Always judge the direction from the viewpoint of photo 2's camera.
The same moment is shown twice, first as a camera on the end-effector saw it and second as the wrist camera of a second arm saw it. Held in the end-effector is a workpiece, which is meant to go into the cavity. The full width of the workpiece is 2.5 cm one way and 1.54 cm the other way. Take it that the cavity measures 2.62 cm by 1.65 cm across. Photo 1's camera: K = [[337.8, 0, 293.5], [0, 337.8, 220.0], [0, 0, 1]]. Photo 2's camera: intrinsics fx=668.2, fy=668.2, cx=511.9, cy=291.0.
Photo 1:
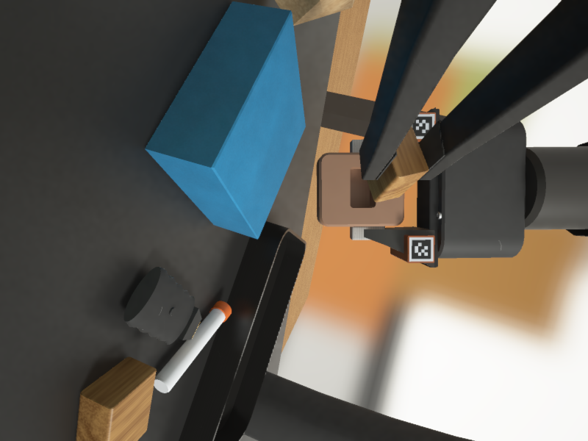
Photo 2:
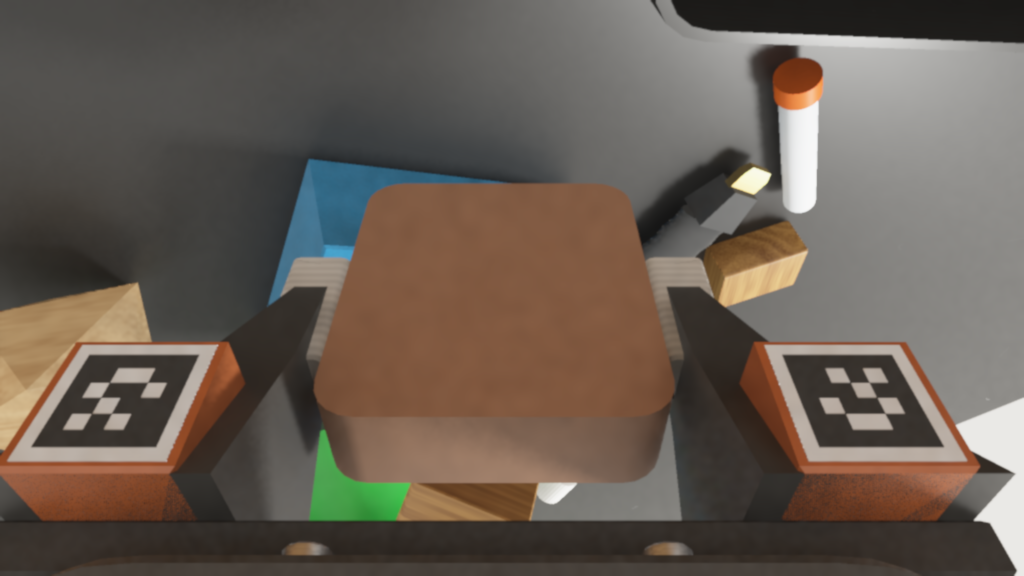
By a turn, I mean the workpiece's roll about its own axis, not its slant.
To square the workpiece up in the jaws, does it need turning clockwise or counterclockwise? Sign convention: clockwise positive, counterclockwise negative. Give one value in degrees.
-13

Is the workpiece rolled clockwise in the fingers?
yes
